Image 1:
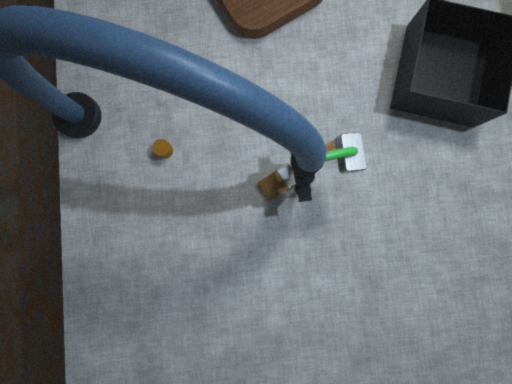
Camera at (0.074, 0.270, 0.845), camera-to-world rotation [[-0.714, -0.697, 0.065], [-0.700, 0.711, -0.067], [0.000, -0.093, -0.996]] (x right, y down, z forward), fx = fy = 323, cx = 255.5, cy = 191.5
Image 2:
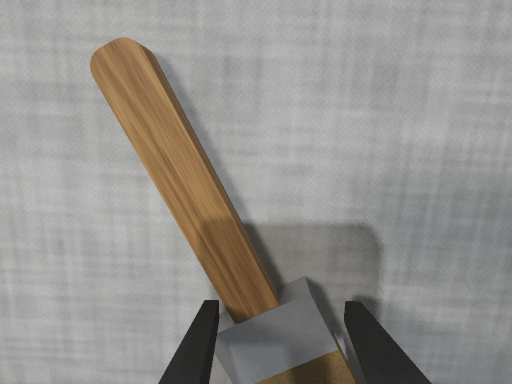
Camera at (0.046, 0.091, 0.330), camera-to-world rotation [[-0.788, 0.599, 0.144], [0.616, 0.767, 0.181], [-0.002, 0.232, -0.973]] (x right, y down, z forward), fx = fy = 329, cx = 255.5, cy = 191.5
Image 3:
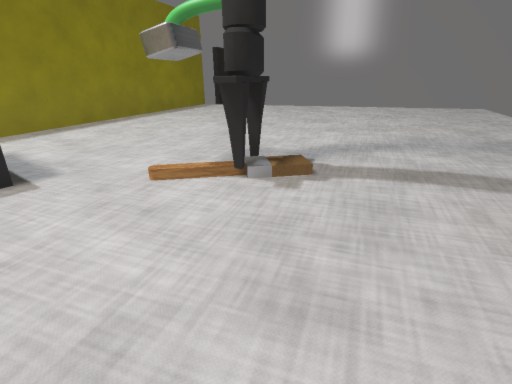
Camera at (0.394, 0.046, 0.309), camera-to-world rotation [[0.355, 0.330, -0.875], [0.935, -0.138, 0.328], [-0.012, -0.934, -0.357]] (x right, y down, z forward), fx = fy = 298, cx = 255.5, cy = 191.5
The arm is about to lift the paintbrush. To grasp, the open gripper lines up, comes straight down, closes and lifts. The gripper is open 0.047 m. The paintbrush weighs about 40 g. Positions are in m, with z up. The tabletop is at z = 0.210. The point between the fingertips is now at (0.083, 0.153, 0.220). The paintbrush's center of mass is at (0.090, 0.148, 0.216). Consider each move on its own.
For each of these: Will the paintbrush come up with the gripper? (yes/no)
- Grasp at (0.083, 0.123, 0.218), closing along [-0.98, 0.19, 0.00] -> yes
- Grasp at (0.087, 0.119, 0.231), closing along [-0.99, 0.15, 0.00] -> no
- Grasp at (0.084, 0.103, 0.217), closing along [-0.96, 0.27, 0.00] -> yes
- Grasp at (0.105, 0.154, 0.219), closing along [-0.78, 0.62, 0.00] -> no
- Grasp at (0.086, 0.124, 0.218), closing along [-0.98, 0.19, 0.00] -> yes
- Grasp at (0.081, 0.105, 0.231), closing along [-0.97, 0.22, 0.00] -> no
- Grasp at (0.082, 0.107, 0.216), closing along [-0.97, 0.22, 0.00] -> yes
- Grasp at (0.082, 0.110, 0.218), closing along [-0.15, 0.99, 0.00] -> no
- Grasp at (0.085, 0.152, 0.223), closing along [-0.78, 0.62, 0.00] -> no
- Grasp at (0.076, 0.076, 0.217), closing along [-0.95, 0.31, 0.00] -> yes
